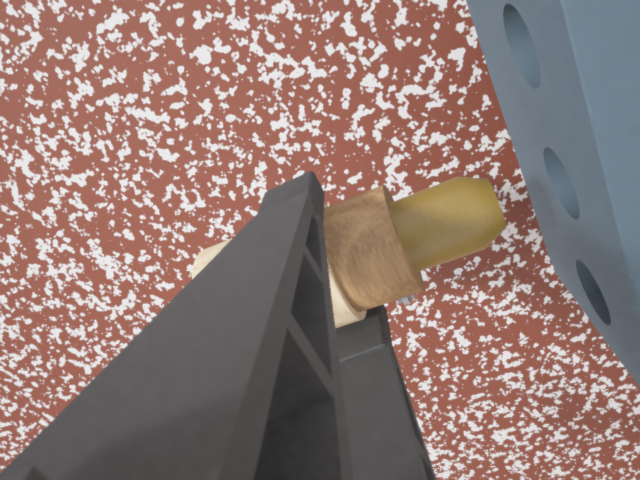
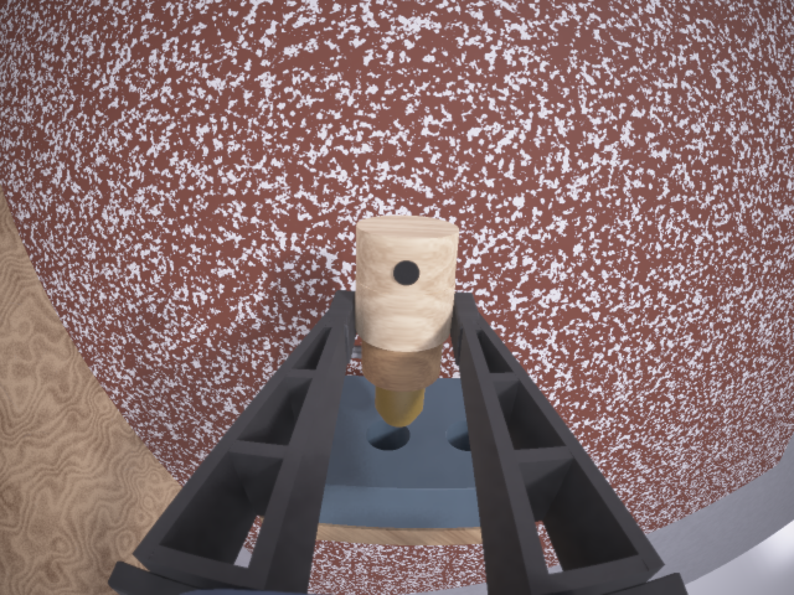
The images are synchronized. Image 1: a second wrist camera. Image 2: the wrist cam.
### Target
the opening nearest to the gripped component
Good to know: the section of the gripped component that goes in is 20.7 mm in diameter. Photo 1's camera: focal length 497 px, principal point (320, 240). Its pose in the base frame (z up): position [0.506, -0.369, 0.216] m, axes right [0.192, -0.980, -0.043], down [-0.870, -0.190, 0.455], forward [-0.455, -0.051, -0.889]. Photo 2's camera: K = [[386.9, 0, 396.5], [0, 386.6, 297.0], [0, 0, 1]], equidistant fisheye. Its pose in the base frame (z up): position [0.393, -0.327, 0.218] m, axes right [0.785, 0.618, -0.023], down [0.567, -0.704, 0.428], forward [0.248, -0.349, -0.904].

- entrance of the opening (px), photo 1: (560, 183)
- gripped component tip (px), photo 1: (496, 203)
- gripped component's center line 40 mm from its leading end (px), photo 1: (357, 254)
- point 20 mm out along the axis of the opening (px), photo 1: (488, 211)
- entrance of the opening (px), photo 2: (388, 434)
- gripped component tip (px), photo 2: (398, 416)
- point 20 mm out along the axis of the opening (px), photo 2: (388, 403)
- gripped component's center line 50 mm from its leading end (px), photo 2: (403, 314)
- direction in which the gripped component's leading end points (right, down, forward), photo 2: [-0.04, 0.92, 0.40]
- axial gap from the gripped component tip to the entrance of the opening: 18.0 mm
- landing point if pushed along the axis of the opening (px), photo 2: (397, 444)
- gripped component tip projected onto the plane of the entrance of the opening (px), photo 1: (565, 175)
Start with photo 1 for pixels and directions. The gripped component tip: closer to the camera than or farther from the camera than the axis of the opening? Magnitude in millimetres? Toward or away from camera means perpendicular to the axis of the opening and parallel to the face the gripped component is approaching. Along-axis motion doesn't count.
closer, 7.6 mm
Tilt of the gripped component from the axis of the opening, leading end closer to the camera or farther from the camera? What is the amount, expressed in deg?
closer, 1.1°
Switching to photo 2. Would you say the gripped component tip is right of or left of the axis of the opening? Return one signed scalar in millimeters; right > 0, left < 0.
+4.7
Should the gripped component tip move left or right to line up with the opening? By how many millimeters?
left, 4.7 mm
